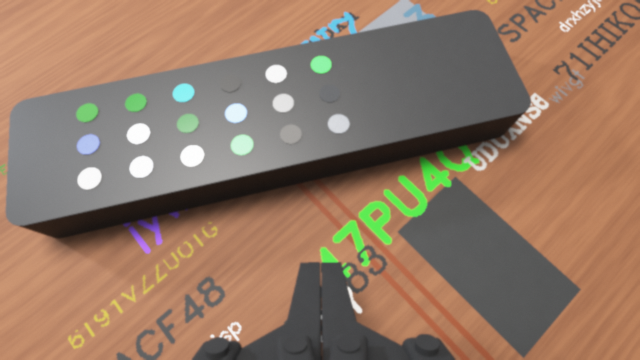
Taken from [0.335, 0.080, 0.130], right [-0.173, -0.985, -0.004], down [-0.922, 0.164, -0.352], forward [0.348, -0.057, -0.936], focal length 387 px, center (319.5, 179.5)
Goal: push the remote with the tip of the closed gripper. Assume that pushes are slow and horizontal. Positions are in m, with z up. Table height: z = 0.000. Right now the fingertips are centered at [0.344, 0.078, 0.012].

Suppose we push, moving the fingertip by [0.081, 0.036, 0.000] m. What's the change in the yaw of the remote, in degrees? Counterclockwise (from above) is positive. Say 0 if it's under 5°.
-31

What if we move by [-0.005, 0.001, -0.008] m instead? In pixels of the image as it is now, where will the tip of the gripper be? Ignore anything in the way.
[321, 313]

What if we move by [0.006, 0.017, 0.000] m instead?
[262, 284]

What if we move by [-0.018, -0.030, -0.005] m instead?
[434, 341]

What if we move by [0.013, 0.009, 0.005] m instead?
[284, 254]
